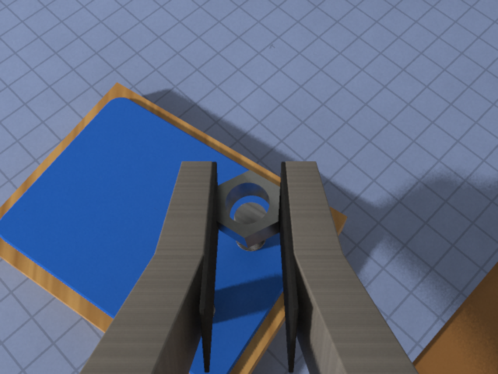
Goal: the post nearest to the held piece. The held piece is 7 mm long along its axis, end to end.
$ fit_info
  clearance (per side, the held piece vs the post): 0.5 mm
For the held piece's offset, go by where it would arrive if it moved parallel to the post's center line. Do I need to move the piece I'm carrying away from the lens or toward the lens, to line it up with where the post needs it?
I need to move it away from the lens.
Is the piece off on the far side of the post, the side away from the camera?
No
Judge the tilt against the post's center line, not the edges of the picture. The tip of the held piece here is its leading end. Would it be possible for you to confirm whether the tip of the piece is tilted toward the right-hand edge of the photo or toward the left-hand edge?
It is tilted toward the right-hand edge.
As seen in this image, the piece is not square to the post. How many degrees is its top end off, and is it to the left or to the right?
6 degrees, to the left
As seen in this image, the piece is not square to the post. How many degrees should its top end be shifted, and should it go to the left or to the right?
6 degrees, to the right
